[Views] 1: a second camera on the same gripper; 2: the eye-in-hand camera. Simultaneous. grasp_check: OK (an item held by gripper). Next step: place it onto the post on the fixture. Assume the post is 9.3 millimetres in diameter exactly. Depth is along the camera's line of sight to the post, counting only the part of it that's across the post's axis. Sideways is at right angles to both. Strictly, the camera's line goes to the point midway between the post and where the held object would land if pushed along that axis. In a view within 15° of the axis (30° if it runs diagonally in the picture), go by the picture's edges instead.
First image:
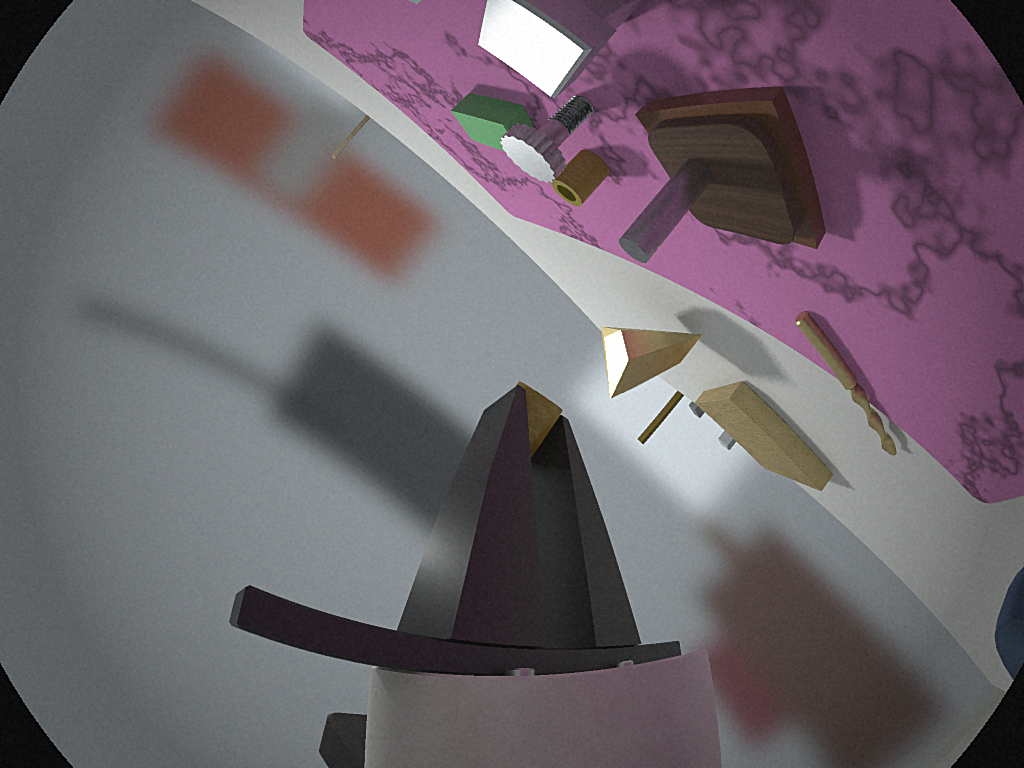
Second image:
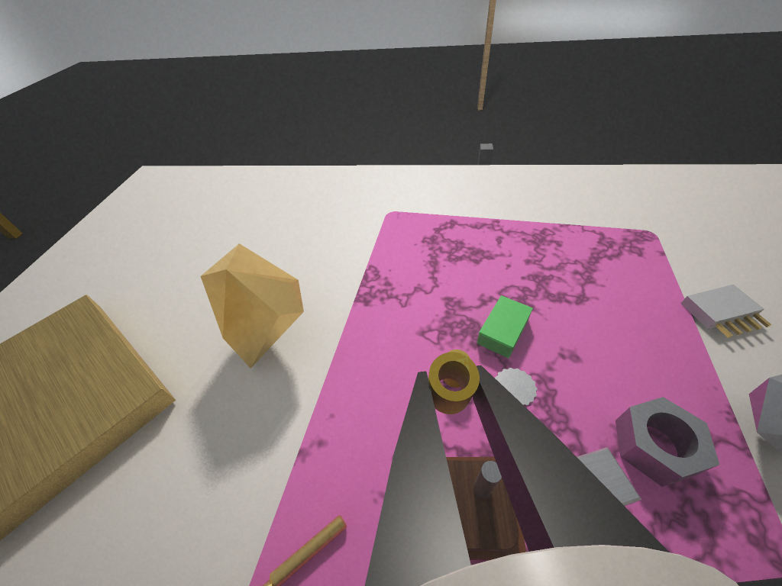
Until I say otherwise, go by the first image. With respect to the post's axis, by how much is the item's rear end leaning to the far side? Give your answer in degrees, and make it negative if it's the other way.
-9
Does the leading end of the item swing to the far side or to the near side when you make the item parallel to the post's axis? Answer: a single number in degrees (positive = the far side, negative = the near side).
-9
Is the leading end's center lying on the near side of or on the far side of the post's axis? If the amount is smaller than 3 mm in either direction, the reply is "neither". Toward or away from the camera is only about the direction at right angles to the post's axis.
far side
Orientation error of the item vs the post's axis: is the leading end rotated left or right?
left
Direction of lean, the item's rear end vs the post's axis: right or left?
right
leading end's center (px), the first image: (541, 395)
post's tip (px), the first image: (633, 250)
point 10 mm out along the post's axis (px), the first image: (609, 279)
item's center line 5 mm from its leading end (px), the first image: (532, 408)
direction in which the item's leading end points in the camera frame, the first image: [0.56, -0.83, 0.03]
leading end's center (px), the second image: (448, 392)
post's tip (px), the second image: (491, 471)
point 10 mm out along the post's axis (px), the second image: (495, 465)
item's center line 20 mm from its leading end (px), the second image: (453, 376)
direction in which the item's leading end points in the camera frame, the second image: [0.05, 0.51, 0.86]
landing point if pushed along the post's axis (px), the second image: (443, 434)
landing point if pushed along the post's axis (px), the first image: (631, 285)
